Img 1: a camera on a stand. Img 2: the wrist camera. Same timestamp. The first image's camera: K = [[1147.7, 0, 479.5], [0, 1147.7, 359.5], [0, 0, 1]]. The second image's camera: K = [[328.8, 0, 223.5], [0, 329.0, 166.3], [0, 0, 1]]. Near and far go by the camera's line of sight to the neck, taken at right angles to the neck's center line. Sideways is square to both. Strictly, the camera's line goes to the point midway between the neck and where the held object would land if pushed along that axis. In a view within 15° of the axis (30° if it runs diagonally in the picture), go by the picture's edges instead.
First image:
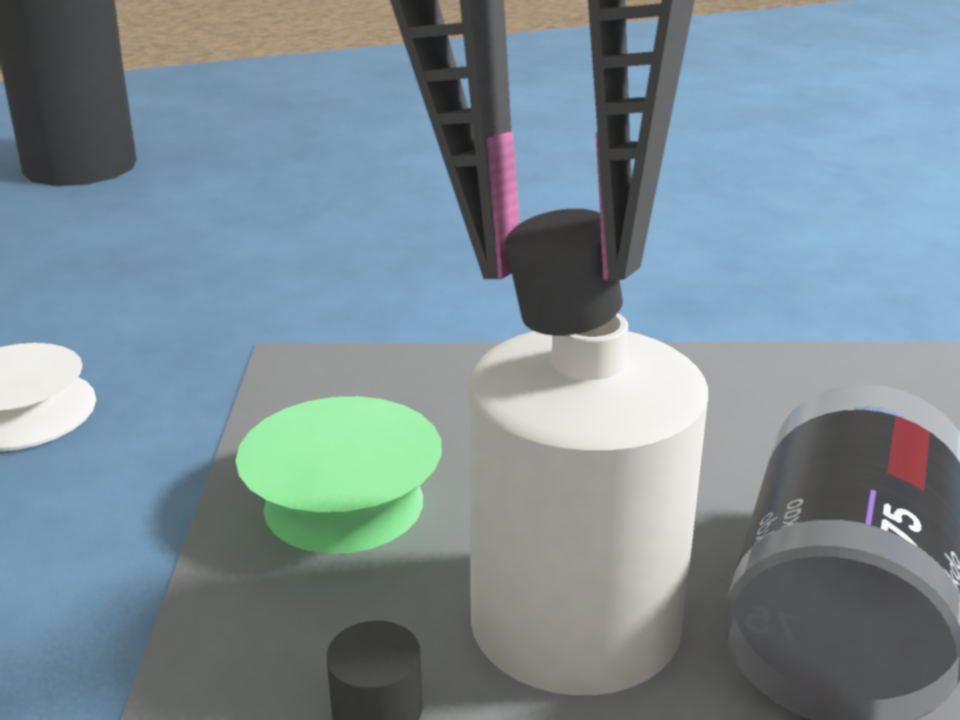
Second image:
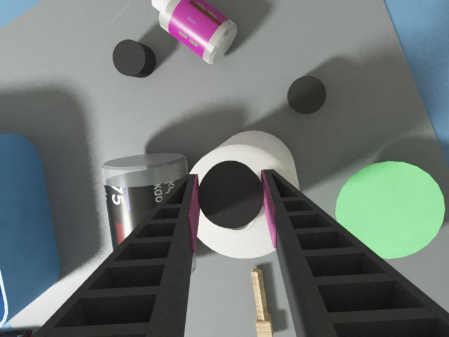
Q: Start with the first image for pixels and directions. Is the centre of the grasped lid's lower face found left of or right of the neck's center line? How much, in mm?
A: left, 4.9 mm

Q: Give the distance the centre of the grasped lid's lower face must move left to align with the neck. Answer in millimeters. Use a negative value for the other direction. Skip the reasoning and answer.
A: -4.9

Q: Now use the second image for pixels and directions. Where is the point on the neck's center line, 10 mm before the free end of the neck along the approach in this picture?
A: (232, 221)

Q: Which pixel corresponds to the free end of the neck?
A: (235, 214)

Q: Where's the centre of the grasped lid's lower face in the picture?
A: (230, 188)

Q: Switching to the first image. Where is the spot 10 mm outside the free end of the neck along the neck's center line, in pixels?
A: (591, 289)

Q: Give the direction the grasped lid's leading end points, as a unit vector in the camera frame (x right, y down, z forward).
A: [0.20, 0.82, 0.53]

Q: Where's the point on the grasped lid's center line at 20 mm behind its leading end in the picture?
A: (558, 240)

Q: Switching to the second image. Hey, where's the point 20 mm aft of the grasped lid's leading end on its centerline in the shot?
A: (230, 195)

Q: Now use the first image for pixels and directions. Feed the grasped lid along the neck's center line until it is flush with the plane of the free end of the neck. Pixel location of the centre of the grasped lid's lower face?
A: (570, 350)

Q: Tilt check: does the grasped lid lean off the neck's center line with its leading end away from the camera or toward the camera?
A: away

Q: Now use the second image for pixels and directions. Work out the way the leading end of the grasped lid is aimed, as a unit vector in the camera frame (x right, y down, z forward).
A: [0.01, -0.06, 1.00]

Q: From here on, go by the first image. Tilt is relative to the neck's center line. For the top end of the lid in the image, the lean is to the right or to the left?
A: left

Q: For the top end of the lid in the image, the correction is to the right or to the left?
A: right

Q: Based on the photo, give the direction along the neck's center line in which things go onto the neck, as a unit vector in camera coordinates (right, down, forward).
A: [0.00, 0.87, 0.49]

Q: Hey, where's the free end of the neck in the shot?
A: (590, 322)

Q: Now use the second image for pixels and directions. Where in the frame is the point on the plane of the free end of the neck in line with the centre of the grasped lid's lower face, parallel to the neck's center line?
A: (234, 182)

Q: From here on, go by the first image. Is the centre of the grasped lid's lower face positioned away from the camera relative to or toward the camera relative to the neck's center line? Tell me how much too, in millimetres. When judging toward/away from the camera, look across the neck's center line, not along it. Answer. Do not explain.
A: toward, 16.3 mm

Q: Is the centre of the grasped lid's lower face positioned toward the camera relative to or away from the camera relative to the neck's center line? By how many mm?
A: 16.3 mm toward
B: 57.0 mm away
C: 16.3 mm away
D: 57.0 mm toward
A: A

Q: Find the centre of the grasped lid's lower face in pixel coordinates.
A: (571, 308)
